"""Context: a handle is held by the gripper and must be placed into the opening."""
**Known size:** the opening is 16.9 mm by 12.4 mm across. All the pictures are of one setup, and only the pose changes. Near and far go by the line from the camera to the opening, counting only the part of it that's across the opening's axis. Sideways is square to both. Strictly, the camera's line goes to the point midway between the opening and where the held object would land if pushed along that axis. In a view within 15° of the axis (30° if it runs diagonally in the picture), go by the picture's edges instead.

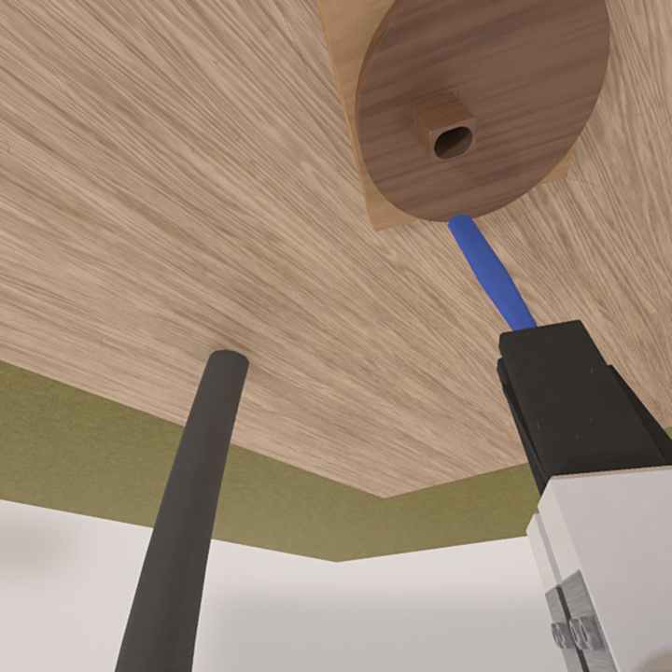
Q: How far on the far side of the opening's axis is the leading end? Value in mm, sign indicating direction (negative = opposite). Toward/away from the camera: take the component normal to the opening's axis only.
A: 28.5
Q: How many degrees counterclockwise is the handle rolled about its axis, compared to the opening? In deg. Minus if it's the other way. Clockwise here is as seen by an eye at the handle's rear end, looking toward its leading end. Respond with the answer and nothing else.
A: -2
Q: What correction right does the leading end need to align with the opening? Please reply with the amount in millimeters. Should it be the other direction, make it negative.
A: 14.9
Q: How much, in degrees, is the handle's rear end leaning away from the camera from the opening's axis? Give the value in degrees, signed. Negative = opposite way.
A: -5
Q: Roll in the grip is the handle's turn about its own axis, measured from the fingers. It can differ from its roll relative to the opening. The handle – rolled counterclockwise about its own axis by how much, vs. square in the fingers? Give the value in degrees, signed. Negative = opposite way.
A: -2
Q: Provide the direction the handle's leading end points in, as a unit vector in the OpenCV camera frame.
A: [-0.04, -0.69, 0.72]

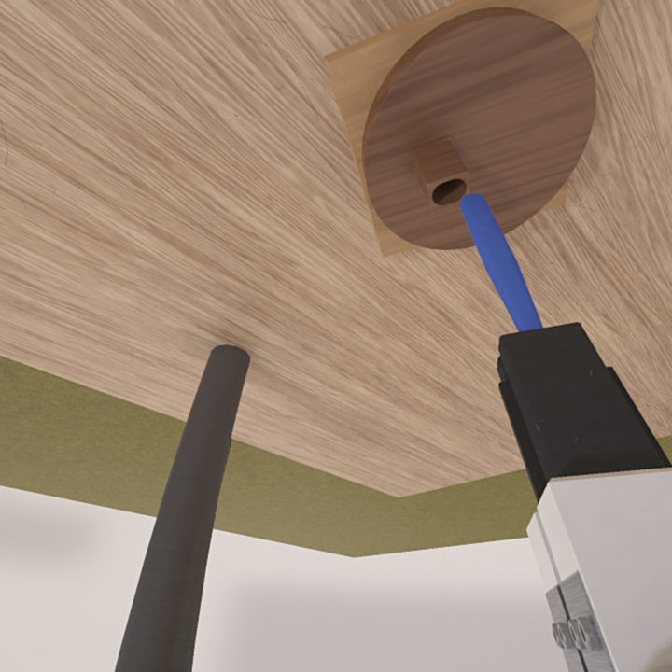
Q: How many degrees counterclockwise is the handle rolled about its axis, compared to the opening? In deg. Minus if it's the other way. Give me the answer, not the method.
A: -2
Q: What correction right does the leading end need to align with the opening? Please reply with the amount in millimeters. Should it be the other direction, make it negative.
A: -6.8
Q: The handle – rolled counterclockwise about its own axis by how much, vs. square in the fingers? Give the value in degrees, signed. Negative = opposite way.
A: 0
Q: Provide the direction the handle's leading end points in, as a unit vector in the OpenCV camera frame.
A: [0.00, -0.76, 0.65]

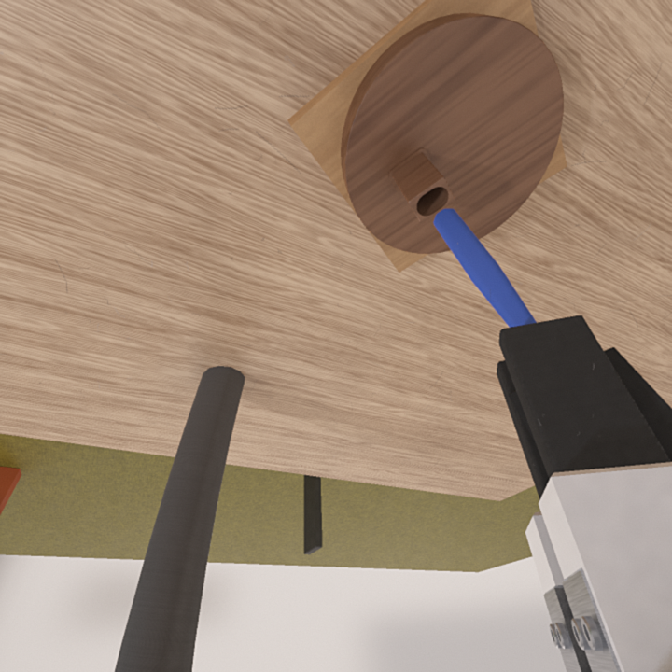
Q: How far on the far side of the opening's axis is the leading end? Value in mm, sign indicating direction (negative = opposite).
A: 1.7
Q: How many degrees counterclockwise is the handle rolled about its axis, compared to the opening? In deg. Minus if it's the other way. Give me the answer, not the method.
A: 0
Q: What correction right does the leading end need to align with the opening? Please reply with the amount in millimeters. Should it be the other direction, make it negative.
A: -0.1
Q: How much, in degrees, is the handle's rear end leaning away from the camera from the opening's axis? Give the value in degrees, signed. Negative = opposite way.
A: 0
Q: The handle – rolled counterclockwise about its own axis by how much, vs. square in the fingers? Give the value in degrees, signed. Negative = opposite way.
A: 19
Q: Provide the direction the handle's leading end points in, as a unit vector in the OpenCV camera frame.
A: [-0.13, -0.69, 0.71]
